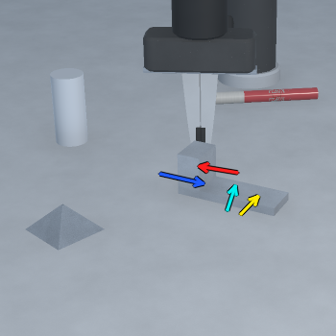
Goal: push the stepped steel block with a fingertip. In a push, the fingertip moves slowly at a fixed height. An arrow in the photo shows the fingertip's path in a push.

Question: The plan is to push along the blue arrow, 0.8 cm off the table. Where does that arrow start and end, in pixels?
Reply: From (160, 173) to (202, 183)

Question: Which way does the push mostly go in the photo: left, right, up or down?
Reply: right

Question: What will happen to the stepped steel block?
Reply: It slides along with almost no turn.
